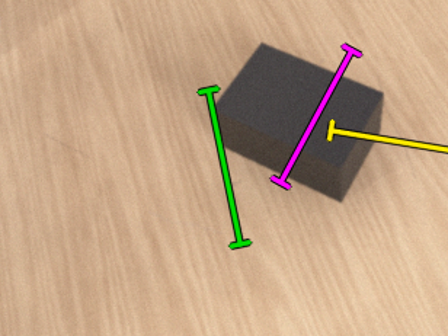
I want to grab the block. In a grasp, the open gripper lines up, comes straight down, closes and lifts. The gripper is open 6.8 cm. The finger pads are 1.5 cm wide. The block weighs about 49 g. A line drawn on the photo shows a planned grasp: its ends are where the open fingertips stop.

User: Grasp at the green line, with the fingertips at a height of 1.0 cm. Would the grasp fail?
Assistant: Yes.
